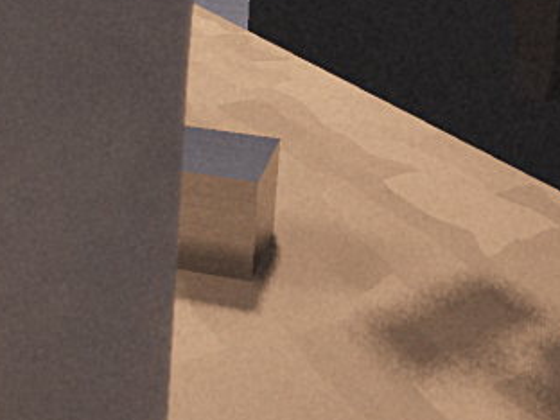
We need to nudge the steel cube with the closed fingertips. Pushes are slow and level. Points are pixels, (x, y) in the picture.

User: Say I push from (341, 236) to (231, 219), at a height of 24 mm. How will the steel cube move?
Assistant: It slides, and turns clockwise by about 35° (seen from above).
